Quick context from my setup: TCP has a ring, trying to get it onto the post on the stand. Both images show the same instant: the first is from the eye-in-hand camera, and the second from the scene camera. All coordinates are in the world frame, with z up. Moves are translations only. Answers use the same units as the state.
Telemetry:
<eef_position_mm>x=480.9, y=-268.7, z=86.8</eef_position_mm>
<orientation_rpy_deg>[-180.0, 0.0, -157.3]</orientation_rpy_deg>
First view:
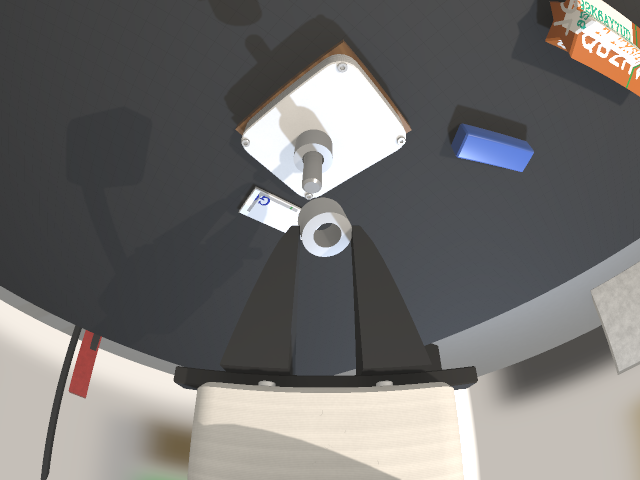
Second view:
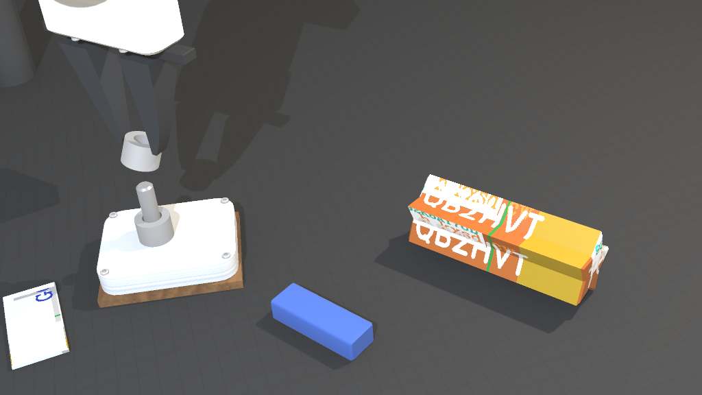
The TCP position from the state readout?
x=480.9, y=-268.7, z=86.8

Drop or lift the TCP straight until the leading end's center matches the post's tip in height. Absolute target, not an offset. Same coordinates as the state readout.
x=480.9, y=-268.7, z=68.2

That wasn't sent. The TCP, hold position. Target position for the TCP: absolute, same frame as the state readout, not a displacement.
x=480.9, y=-268.7, z=86.8
